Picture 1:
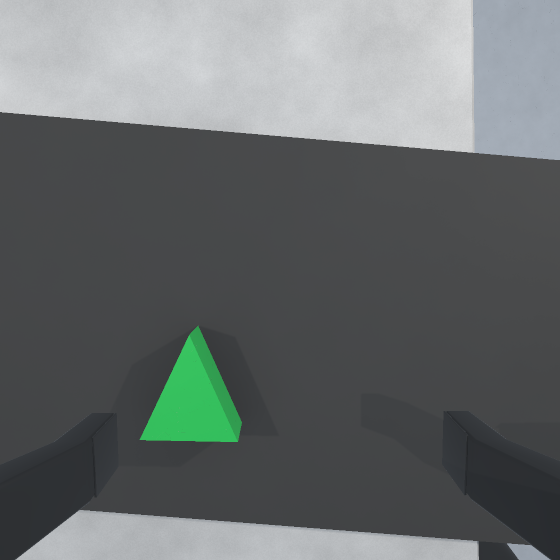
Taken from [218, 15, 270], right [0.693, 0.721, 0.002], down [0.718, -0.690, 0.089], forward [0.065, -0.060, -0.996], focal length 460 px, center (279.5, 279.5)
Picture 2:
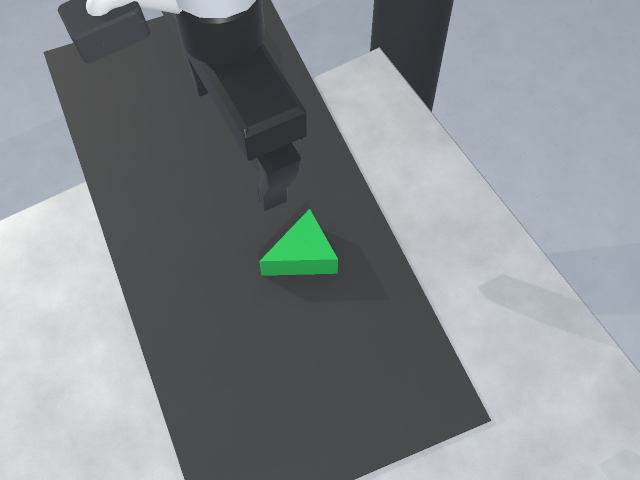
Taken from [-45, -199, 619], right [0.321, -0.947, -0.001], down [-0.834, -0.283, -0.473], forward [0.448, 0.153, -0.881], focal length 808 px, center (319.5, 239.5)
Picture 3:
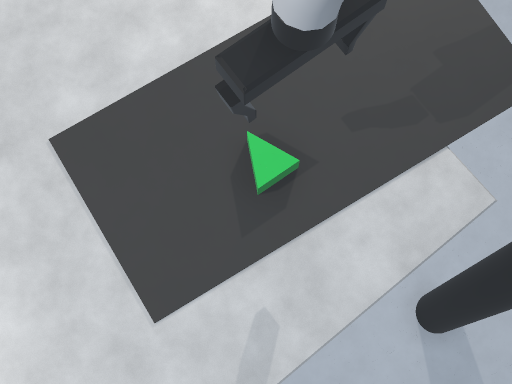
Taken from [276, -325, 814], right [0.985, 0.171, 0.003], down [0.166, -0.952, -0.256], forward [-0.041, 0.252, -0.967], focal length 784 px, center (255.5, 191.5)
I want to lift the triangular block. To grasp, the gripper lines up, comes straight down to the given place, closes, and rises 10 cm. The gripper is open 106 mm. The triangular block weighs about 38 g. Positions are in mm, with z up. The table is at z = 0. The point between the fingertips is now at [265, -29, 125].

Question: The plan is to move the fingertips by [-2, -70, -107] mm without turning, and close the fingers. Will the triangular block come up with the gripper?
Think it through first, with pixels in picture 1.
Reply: Open fingertips: [94, 437] and [281, 436]
Their height above the table: 17 mm
Way in: clear.
The fingers overlap it by 10 mm from their tips.
Width at the pads: 53 mm
Once gripped, the pads press on it head-on.
Weight: about 38 g
Center of mass: [193, 397], 18 mm horizontally from the middle of where it's gripped
The pads can hold that.
Answer: Yes.

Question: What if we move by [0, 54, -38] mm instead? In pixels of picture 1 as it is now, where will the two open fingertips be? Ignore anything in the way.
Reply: [245, 308] and [509, 306]

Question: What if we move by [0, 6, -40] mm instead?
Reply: [162, 387] and [418, 386]

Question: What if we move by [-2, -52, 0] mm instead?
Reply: [4, 540] and [322, 538]

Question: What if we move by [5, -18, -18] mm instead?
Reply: [112, 460] and [399, 458]
